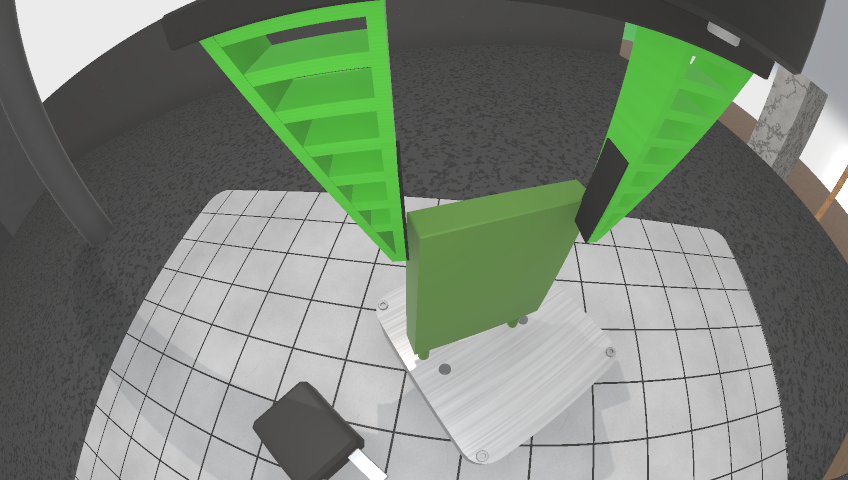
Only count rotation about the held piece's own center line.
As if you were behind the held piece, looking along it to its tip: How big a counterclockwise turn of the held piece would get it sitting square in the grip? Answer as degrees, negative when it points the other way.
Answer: -15.2
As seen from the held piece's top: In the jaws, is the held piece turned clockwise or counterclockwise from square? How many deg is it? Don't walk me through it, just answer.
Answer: counterclockwise, 15.2°
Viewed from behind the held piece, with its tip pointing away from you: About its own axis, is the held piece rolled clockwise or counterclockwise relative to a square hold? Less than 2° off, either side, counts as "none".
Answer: counterclockwise
